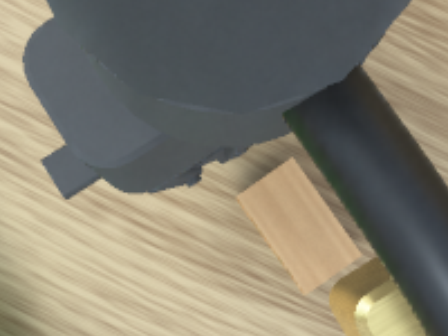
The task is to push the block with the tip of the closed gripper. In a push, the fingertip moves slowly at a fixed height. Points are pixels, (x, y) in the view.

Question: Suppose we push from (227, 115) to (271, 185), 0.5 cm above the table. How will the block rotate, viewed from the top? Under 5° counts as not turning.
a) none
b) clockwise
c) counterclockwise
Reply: a
